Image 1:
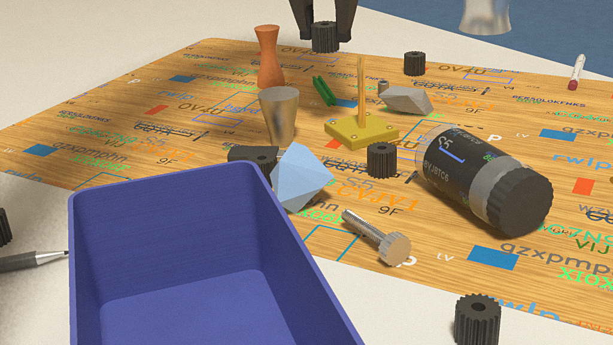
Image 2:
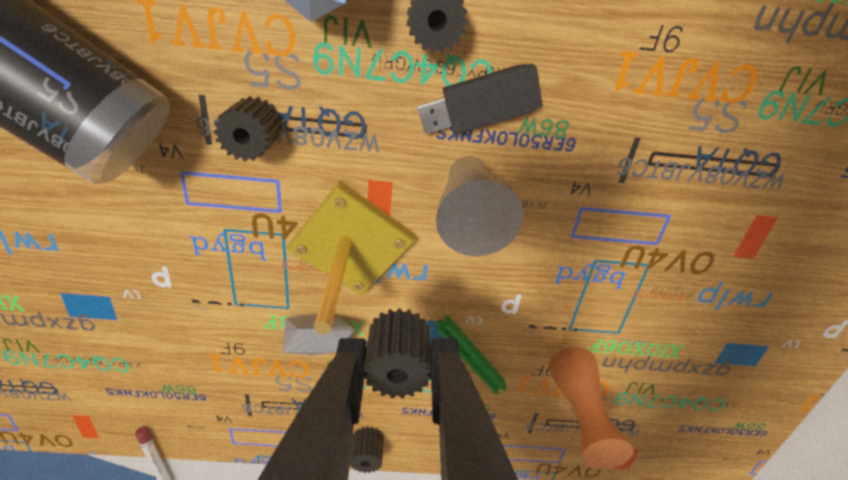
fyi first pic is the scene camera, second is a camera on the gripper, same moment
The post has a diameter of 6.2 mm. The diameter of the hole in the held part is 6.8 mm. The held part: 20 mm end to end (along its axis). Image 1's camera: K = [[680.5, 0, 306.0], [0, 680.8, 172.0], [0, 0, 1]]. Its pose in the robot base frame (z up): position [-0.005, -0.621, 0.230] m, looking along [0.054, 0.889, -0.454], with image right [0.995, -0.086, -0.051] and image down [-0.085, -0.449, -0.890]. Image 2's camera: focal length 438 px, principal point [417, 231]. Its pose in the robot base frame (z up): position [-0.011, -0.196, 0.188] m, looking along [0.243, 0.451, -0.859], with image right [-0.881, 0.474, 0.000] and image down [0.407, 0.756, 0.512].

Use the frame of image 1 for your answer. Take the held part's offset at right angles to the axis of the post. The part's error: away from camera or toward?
Away from the camera.
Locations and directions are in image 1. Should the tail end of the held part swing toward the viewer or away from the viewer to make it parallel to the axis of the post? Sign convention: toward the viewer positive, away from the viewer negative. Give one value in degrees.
0.0
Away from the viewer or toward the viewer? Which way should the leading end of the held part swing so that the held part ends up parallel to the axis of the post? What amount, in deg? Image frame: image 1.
0.0°
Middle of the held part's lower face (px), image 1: [325, 49]
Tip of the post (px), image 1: [360, 56]
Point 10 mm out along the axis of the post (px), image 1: [360, 43]
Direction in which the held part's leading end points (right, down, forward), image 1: [0.05, 0.89, 0.45]
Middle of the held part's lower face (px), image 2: [399, 331]
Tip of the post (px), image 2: [322, 328]
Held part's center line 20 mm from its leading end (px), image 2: [397, 375]
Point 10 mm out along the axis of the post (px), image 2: [317, 348]
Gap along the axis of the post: 4 mm
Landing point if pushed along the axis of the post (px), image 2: [399, 323]
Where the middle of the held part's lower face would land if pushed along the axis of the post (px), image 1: [325, 54]
